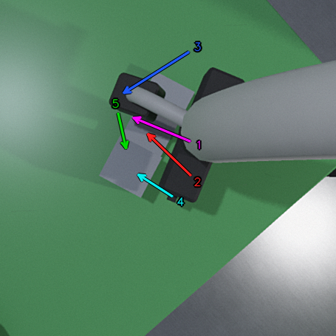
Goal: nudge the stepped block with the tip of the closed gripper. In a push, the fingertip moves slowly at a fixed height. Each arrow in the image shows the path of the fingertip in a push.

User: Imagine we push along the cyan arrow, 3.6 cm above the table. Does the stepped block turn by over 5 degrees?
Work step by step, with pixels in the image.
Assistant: The push goes from (172, 196) to (138, 174).
In the image, it goes mostly left.
The center of mass is at (139, 149).
The push's line passes below the center of mass.
Pushing left, below the center of mass, turns it clockwise.
Answer: Yes.
